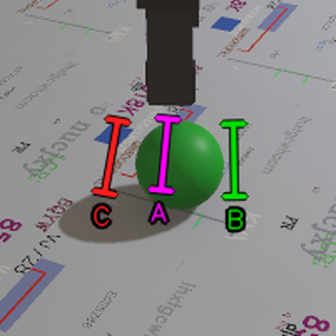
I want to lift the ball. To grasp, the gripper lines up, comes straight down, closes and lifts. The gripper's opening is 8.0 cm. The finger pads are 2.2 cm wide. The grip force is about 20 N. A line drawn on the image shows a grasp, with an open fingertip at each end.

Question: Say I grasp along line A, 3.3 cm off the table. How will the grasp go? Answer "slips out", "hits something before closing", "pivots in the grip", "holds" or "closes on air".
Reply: holds
